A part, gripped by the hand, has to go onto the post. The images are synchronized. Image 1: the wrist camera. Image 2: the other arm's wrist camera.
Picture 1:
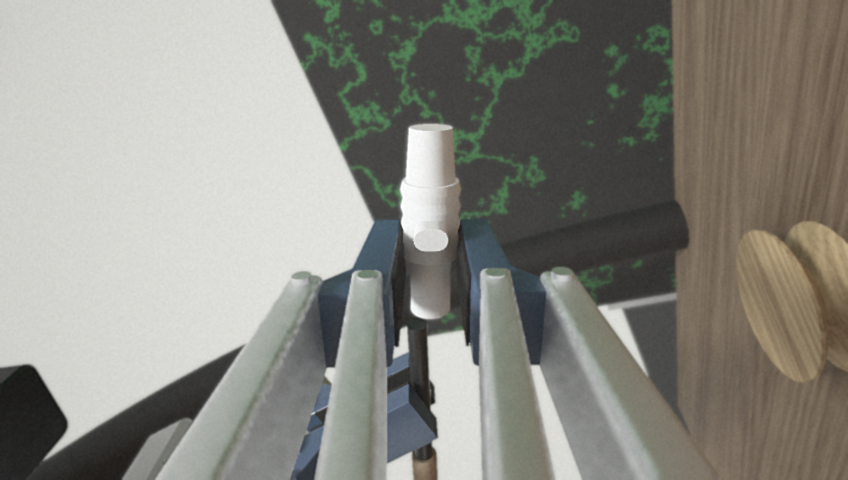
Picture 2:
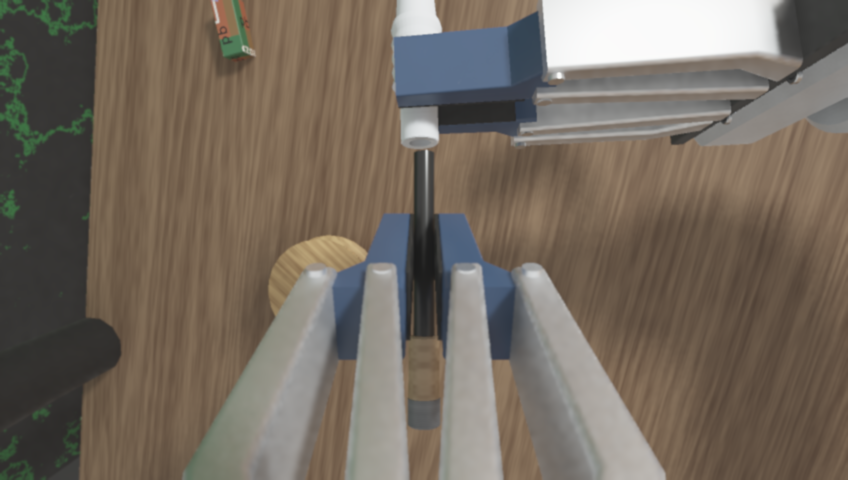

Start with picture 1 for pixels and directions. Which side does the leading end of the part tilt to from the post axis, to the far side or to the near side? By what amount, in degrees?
near side, 1.8°
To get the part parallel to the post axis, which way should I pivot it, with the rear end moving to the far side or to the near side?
near side
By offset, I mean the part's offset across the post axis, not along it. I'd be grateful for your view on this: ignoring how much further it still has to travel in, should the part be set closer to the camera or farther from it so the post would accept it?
closer
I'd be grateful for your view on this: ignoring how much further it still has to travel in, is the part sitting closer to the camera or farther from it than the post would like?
farther
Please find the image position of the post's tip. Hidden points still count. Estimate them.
(416, 324)
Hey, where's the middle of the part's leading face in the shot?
(430, 309)
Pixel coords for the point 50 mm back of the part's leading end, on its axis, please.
(430, 160)
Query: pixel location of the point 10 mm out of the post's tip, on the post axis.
(415, 298)
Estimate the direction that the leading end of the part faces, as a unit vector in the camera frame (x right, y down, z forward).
[0.00, 0.92, 0.39]
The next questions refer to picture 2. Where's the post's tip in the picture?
(424, 153)
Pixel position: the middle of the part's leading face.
(419, 143)
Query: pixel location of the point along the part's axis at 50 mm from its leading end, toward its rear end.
(415, 9)
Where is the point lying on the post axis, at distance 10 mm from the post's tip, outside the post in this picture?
(424, 124)
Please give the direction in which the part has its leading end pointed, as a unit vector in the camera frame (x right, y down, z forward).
[0.03, 0.99, -0.13]
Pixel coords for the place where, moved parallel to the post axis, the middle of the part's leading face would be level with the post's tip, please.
(419, 157)
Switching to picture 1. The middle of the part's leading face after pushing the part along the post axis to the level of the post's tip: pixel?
(430, 321)
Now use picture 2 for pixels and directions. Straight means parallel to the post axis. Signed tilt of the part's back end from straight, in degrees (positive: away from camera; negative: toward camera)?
+2.2°
